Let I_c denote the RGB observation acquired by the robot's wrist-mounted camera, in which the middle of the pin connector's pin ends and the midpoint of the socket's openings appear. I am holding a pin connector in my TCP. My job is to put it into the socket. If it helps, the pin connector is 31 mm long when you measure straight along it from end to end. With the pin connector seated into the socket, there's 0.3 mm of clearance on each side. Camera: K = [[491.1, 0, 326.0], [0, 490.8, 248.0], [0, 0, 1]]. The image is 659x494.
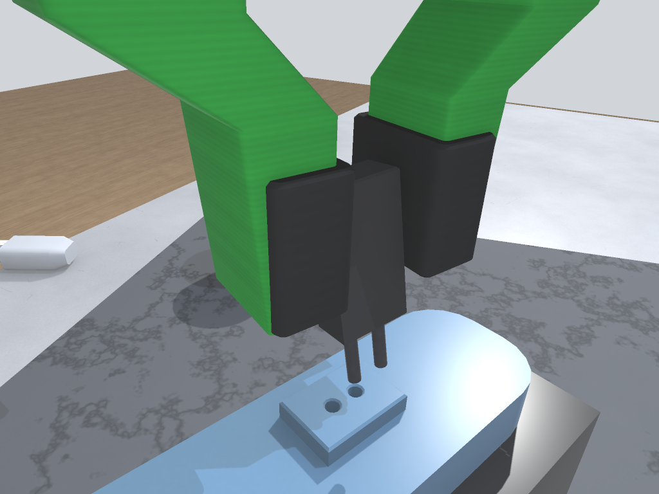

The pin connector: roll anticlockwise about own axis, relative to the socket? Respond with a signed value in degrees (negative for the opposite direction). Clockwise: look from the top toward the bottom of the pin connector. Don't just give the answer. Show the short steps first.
Across its bottom, its midline runs from [349, 382] to [385, 361]
Matched to the socket, that would run from [351, 383] to [384, 360]
So it's rolled about 6° clockwise
Answer: -6
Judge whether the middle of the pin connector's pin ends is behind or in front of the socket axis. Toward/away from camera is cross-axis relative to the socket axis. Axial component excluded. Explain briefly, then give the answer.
Bottom at [367, 371], socket at [344, 397]
Gap along the axis ≈ 8.9 mm
Pushed straight in, it lands at [364, 413]
Its miss has a component of 13.4 px toward the viewer
Scale that way ≈ 4.71 px/mm
Offset = 13.4 / 4.71 = 2.8 mm
Answer: In front
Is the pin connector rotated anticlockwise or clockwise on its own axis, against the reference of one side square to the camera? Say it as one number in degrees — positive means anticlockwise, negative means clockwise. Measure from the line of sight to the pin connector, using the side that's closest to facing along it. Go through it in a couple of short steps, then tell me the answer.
Across its bottom, its midline runs from [349, 382] to [385, 361]
Square to the camera, that would run from [344, 373] to [391, 369]
So it's rolled about 36° anticlockwise
Answer: 36
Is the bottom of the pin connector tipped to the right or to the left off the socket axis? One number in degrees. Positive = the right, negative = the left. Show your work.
Bottom at [367, 371]
20 mm back along its center line: [356, 252]
If it were straight, that would be at [377, 256]
The difference has a component of 20.8 px to the left
At about 7.62 px/mm, that's 20.8 / 7.62 = 2.7 mm
Its top leans asin(2.7 / 20) = 8° that way, so its bottom points to the right
Answer: 8
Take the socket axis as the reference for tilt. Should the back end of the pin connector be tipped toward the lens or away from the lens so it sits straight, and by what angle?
Toward the lens, 3°
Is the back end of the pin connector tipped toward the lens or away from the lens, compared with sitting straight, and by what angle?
Away from the lens, 3°
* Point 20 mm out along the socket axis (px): [349, 298]
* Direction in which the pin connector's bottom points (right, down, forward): [0.11, 0.90, 0.43]
